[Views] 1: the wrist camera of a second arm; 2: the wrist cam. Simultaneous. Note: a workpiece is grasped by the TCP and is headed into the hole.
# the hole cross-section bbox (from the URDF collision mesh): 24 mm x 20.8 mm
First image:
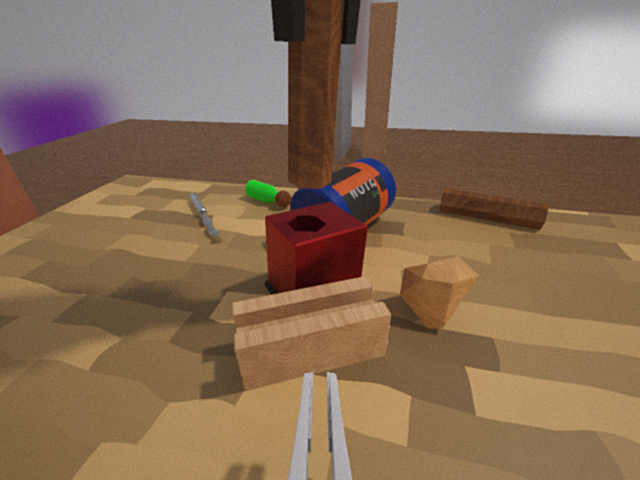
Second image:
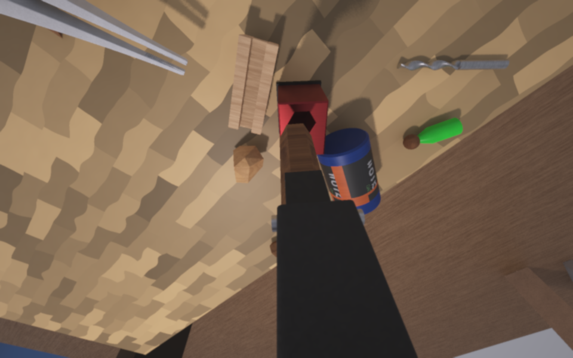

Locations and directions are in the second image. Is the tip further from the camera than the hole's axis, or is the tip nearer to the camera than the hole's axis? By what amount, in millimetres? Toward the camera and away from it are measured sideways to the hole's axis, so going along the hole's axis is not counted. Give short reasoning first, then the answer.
The second image: tip at (295, 136), hole at (301, 123)
The first image: tip at (309, 182), hole at (306, 222)
Let g be the gap along the axis, d the offset away from the second image's camera, and s the offset to the right in the second image
s ≈ -6.7 mm
In the second image it looks 7.8 mm out along the axis: 0.41 g + 0.91 d + 0.04 s = 7.8
In the first image it looks 21.9 mm out along the axis: 0.89 g + 0.29 d + 0.36 s = 21.9
Solving: g = 28.6 mm, d = -4.0 mm
=> nearer, 4.0 mm
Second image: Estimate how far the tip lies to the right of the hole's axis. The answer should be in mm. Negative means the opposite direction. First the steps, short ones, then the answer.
Tip at (295, 136), hole at (301, 123)
Gap along the axis ≈ 28.7 mm
Pushed straight in, it lands at (293, 121)
Its miss has a component of 8.0 px to the left
Scale that way ≈ 1.18 px/mm
Offset = 8.0 / 1.18 = 6.8 mm
=> -6.8
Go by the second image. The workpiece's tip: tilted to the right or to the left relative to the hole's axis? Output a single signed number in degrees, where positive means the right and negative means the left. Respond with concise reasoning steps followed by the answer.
Tip at (295, 136)
30 mm back along its center line: (298, 158)
If it were straight, that would be at (298, 158)
The difference has a component of 0.3 px to the right
At about 1.58 px/mm, that's 0.3 / 1.58 = 0.2 mm
Its back end leans asin(0.2 / 30) = 0° that way
=> 0
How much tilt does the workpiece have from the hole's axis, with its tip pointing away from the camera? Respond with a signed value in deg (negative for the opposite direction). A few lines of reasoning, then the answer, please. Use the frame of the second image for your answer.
Tip at (295, 136)
30 mm back along its center line: (298, 158)
If it were straight, that would be at (298, 158)
The difference has a component of 0.9 px further from the camera
At about 1.33 px/mm, that's 0.9 / 1.33 = 0.7 mm
Its back end leans asin(0.7 / 30) = 1° that way, so its tip points nearer to the camera
=> -1
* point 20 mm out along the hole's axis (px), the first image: (307, 192)
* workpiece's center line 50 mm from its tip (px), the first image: (313, 79)
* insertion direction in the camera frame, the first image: [-0.04, 0.86, 0.50]
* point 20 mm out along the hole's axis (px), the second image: (304, 134)
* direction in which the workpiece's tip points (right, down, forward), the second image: [-0.04, -0.63, 0.78]
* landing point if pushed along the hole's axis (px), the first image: (308, 229)
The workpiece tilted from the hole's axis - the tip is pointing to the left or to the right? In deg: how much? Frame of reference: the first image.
left, 1°
